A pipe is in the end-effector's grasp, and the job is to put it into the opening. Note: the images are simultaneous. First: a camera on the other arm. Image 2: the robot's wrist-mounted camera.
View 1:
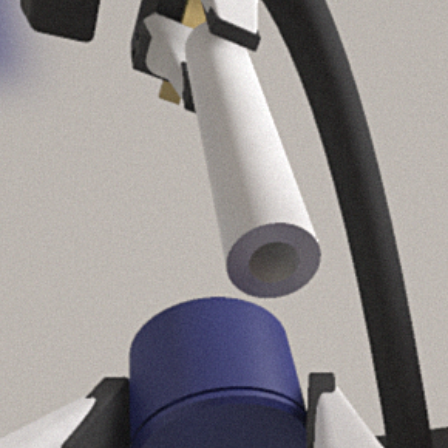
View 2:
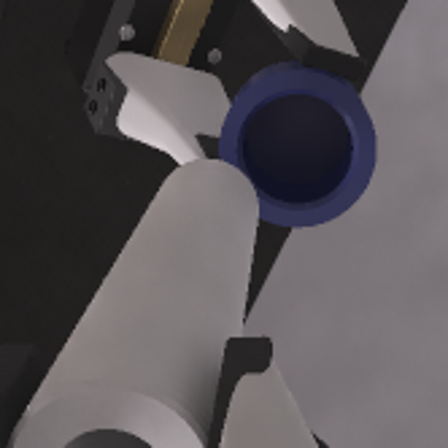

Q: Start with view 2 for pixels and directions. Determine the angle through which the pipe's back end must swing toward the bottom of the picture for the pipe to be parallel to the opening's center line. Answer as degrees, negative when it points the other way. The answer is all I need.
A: 0
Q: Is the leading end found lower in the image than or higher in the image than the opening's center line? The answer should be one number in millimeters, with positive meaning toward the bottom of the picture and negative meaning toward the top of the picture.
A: +11.3
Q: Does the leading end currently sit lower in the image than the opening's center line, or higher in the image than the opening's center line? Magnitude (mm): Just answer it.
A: lower, 11.3 mm
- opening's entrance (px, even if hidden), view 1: (211, 355)
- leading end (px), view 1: (274, 262)
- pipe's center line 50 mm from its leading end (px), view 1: (245, 158)
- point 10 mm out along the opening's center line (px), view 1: (207, 326)
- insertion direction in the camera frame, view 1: [0.22, 0.72, -0.65]
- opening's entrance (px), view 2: (297, 150)
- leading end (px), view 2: (207, 209)
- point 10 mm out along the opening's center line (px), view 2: (298, 158)
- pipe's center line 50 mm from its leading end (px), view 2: (186, 270)
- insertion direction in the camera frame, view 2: [0.00, -0.30, 0.95]
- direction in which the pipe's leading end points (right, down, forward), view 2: [0.00, -0.30, 0.95]
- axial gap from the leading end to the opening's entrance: 13.9 mm
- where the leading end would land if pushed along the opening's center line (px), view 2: (212, 196)
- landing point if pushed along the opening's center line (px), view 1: (284, 300)
